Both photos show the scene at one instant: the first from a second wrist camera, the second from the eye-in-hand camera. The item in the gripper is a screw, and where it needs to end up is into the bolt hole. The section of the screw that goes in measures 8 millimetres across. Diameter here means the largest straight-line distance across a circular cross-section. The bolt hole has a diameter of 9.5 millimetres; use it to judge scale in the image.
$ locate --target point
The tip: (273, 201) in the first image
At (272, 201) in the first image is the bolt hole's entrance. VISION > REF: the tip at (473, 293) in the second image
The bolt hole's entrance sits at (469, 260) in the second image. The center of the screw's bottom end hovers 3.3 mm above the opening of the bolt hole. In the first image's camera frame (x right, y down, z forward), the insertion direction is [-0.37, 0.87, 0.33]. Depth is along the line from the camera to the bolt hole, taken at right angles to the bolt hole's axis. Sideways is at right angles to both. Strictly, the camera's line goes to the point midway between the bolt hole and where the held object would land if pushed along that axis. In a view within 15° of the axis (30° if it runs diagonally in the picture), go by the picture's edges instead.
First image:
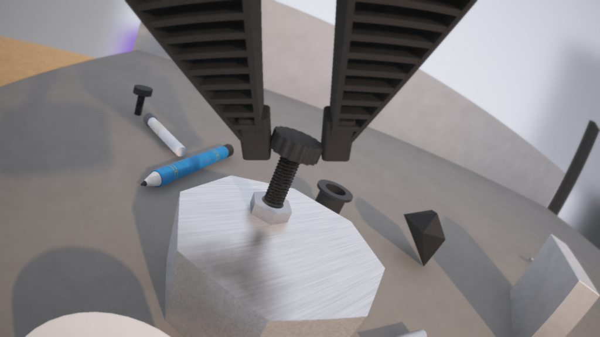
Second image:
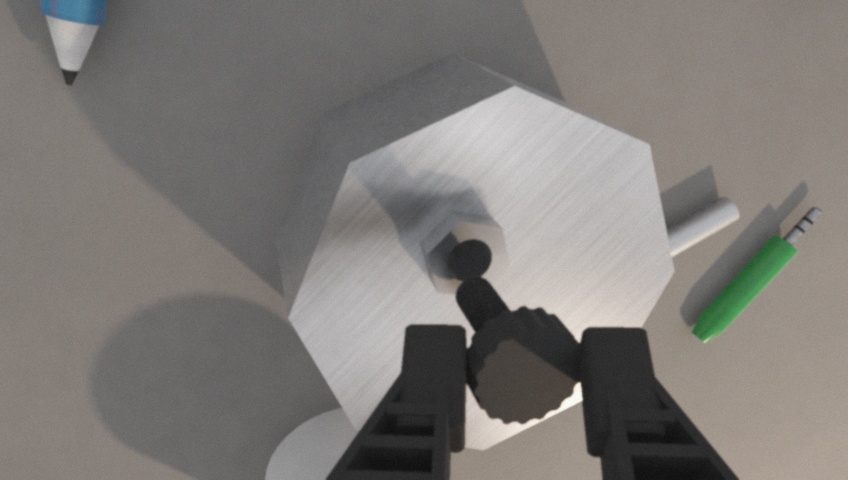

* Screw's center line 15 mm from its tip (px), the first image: (286, 167)
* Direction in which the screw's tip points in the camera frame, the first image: [-0.37, 0.87, 0.33]
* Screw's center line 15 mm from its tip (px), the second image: (501, 334)
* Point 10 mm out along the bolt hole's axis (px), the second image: (487, 284)
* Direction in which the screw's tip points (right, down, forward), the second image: [-0.27, -0.42, 0.87]
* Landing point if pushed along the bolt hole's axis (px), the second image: (467, 285)
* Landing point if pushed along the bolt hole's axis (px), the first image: (270, 207)

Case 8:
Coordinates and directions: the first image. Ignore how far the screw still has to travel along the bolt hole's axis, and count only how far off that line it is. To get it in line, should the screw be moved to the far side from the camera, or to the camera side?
To the far side from the camera, 6 mm.

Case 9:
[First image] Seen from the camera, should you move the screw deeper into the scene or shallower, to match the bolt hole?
Deeper

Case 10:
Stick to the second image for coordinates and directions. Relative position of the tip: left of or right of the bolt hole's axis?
Left

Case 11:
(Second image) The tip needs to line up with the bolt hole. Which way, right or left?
Right
